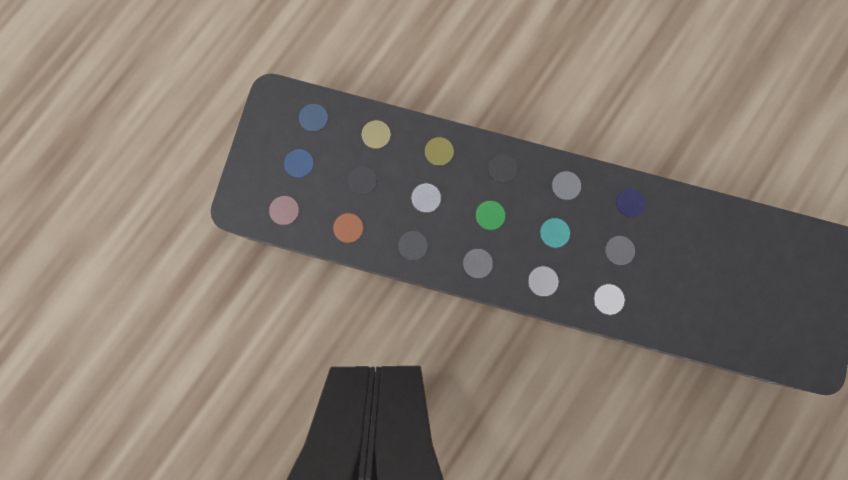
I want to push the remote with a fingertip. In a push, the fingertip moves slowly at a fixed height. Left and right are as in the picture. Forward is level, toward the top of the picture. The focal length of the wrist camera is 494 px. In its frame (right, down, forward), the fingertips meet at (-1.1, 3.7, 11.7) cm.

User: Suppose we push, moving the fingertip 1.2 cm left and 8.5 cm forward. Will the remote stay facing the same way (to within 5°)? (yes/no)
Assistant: no

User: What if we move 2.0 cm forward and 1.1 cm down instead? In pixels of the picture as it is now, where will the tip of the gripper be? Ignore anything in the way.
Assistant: (381, 310)
